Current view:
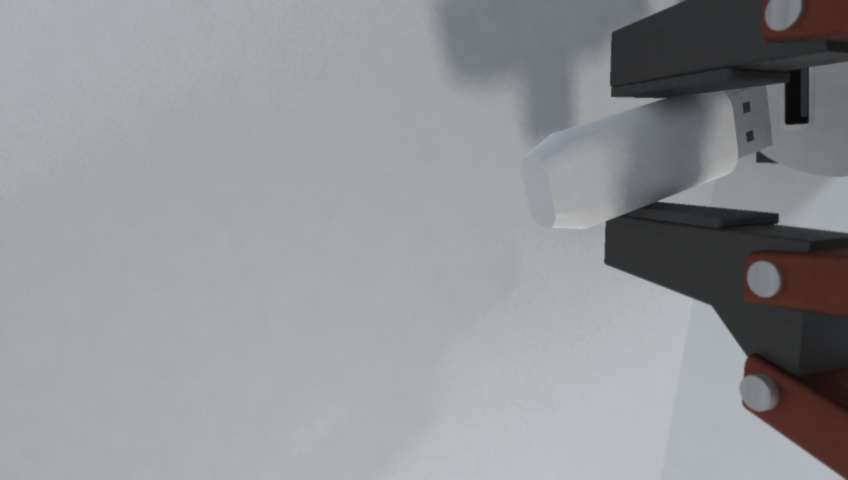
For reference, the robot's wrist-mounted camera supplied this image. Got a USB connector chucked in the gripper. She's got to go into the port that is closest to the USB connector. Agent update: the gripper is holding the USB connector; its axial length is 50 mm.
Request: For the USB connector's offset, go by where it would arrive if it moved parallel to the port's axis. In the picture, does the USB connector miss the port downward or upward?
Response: It misses downward in the picture.
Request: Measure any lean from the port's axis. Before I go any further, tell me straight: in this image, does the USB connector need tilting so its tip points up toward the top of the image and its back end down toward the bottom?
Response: No
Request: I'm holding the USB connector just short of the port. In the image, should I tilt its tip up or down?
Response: Down
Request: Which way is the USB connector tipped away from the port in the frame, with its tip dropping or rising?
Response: rising
